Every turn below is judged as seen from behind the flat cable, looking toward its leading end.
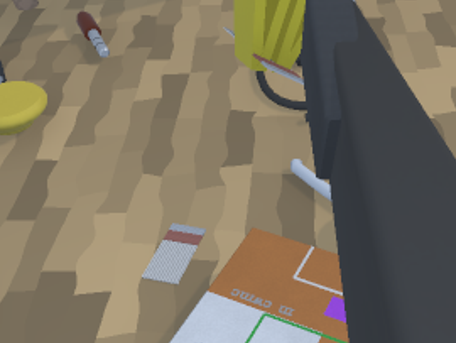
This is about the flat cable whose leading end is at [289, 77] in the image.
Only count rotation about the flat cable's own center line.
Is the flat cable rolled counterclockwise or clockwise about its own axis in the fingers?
Counterclockwise
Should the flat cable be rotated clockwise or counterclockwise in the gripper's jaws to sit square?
Clockwise
